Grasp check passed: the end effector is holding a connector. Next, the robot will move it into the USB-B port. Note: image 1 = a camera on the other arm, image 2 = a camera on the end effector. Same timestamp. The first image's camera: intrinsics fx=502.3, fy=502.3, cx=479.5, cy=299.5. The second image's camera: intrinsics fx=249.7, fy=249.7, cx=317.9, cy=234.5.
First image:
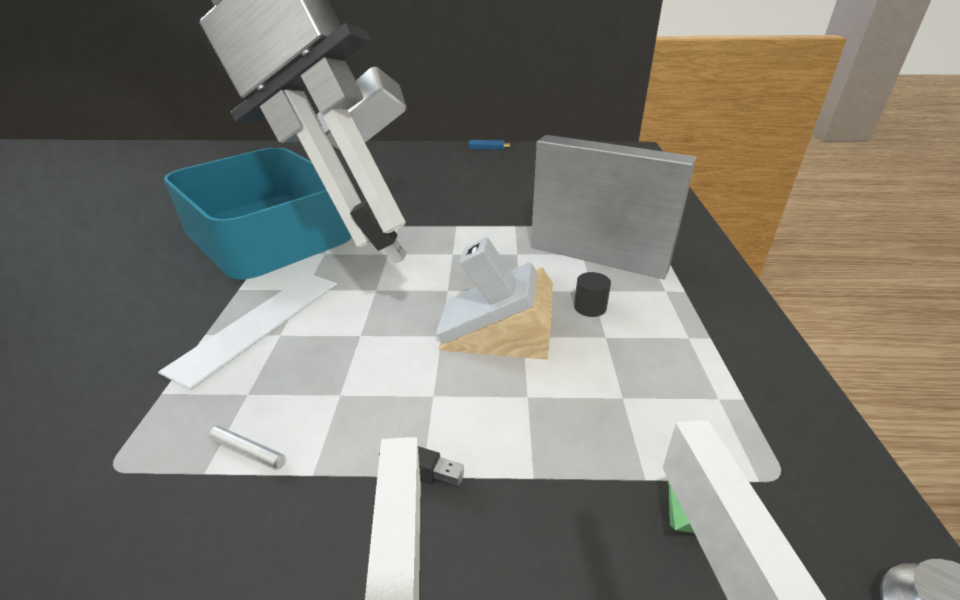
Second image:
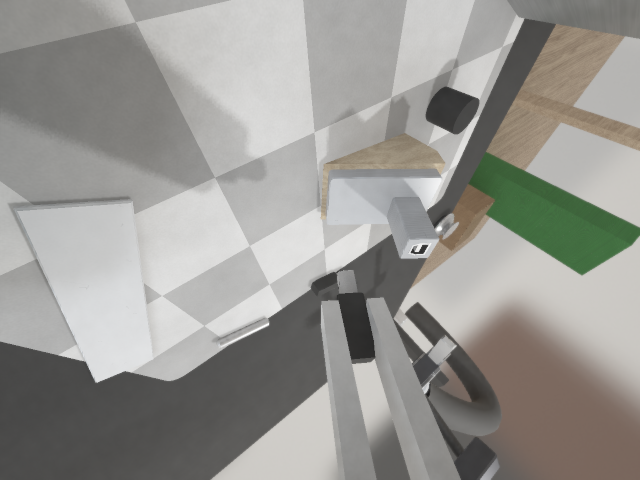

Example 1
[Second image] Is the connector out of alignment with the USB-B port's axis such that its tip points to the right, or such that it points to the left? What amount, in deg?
Left, 1 deg
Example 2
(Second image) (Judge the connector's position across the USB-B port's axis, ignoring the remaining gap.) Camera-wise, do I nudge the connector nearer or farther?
farther
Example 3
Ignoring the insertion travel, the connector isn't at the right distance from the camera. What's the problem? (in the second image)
It's too close to the camera.
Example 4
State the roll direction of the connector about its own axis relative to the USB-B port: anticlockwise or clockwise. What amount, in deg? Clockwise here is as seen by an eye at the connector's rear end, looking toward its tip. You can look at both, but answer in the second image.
Unclear from this view: probably between 9 deg clockwise and 20 deg anticlockwise. I'd look again from closer, or from another side.
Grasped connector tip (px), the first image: (400, 258)
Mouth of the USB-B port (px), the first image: (473, 249)
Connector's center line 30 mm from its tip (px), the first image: (368, 218)
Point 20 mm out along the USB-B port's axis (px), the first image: (453, 220)
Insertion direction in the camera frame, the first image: [0.54, 0.73, 0.42]
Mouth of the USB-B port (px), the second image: (419, 249)
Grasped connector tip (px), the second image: (344, 274)
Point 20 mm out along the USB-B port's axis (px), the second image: (432, 282)
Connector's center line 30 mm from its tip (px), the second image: (355, 338)
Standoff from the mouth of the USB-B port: 14.6 mm
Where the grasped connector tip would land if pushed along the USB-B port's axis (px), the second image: (341, 250)
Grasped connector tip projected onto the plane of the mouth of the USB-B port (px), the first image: (415, 277)
